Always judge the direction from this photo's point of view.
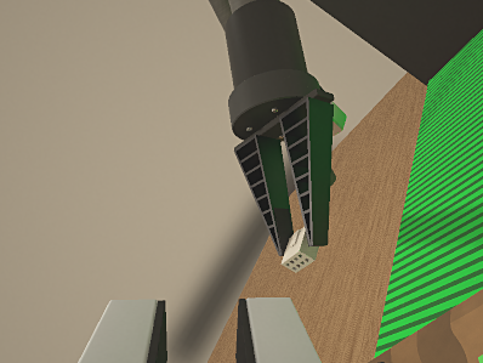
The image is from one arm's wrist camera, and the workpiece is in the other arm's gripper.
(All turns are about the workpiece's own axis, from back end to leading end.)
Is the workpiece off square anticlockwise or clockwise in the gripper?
Anticlockwise
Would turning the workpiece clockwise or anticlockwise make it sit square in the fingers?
Clockwise
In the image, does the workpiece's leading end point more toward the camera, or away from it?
Toward
